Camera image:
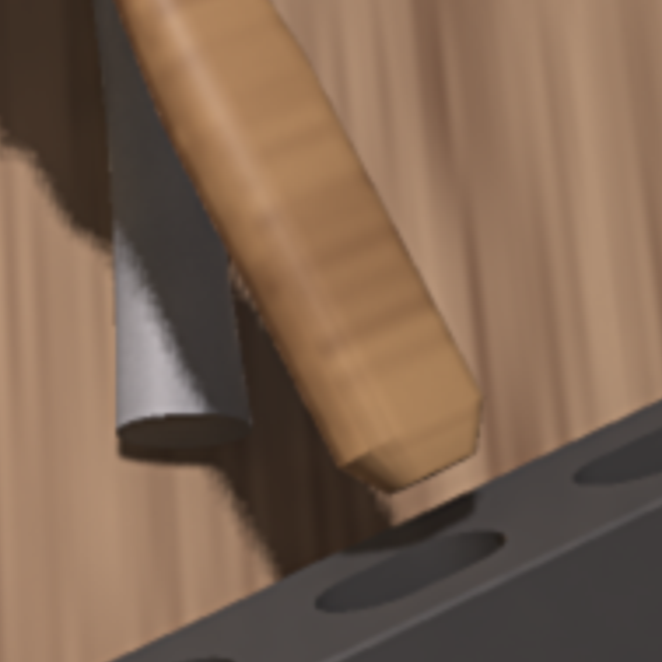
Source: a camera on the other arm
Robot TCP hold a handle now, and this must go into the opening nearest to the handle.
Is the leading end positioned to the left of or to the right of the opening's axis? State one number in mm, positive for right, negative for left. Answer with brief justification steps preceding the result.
Leading end at (432, 474), opening at (409, 571)
Gap along the axis ≈ 6.1 mm
Pushed straight in, it lands at (451, 539)
Its miss has a component of 49.0 px right
Scale that way ≈ 12.5 px/mm
Offset = 49.0 / 12.5 = 3.9 mm
So: 3.9
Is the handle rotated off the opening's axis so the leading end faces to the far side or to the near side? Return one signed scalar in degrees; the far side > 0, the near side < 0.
-18
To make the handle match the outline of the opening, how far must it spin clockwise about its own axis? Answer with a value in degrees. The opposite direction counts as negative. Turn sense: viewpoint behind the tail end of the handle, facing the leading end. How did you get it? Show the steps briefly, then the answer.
Across its leading end, its midline runs from (395, 492) to (470, 456)
Matched to the opening, that would run from (391, 494) to (473, 454)
So it's rolled about 8° counterclockwise
So: 8
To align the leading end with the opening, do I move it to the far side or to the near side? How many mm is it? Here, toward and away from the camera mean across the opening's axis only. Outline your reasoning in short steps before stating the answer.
Leading end at (432, 474), opening at (409, 571)
Gap along the axis ≈ 6.1 mm
Pushed straight in, it lands at (451, 539)
Its miss has a component of 18.3 px to the far side
Scale that way ≈ 3.39 px/mm
Offset = 18.3 / 3.39 = 5.4 mm
So: Near side, 5.4 mm
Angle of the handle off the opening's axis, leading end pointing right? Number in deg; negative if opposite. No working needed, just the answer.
11
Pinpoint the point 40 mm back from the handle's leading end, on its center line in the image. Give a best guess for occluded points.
(222, 66)
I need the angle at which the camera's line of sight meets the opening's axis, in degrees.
73°
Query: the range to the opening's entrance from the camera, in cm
20.3 cm
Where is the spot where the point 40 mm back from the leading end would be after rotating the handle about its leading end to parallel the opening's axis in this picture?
(303, 14)
